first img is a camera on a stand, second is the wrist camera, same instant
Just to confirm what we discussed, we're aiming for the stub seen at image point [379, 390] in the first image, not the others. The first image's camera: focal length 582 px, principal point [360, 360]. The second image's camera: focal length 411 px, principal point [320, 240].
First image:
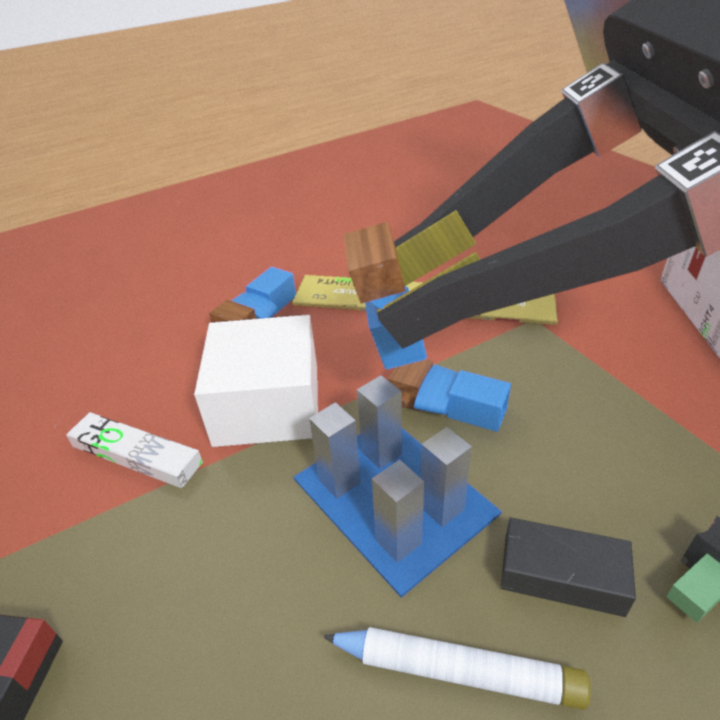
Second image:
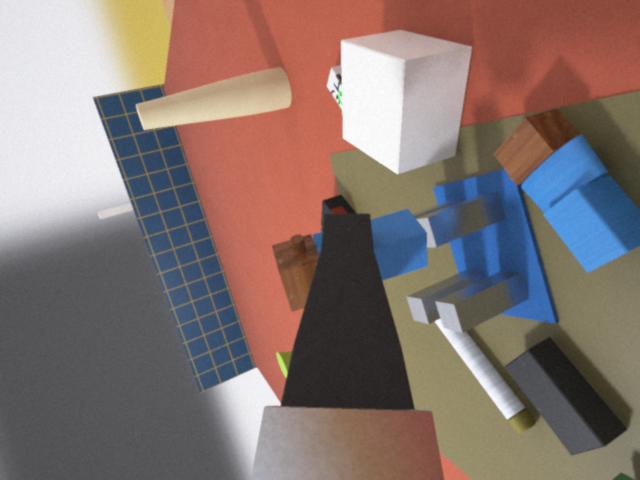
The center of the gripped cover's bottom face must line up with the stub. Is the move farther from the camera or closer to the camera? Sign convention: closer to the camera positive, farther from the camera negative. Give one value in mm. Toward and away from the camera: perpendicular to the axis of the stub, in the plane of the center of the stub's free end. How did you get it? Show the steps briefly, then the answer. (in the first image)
The first image: leading end at [402, 348], stub at [379, 390]
The second image: leading end at [417, 237], stub at [423, 233]
Let g be the gap along the axis, d the offset away from the first image's camera, and s the offset to the right in the first image
s ≈ 10.0 mm
In the first image it looks 16.6 mm out along the axis: 0.71 g + 0.7 d - 0.02 s = 16.6
In the second image it looks 2.6 mm out along the axis: 0.83 g - 0.42 d - 0.36 s = 2.6
Solving: g = 13.0 mm, d = 10.9 mm
=> 10.9
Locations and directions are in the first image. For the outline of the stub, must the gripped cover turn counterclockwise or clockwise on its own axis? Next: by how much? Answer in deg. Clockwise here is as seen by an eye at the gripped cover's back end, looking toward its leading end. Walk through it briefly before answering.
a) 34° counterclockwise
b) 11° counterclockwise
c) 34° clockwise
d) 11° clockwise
Across its leading end, its midline runs from [382, 354] to [423, 343]
Matched to the stub, that would run from [387, 362] to [418, 335]
So it's rolled about 34° clockwise
=> a
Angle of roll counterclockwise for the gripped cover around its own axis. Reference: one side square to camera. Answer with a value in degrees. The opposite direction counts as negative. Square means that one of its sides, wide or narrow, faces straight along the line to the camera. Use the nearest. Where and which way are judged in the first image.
-5
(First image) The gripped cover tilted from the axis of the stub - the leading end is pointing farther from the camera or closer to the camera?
Farther
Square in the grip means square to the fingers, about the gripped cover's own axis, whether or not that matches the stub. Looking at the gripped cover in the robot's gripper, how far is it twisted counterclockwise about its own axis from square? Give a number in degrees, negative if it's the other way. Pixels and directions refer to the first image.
-1
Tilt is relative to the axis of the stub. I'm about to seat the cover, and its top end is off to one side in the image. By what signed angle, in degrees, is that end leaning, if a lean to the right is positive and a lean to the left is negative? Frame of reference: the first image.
-12°
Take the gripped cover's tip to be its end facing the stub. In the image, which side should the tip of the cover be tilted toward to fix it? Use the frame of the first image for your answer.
Left
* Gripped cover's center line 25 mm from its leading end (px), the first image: [388, 306]
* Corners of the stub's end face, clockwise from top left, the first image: [356, 389], [380, 375], [401, 391], [377, 406]
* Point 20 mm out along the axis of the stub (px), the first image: [377, 353]
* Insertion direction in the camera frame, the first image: [0.05, 0.75, 0.66]
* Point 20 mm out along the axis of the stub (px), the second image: [384, 248]
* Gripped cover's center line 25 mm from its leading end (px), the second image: [356, 255]
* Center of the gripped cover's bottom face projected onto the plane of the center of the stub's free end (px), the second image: [443, 227]
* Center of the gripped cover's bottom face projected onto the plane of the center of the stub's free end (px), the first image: [402, 372]
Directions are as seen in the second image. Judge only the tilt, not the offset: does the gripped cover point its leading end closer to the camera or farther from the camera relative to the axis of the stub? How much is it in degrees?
14° closer
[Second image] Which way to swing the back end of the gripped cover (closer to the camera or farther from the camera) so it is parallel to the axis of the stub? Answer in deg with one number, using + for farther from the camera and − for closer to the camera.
-14
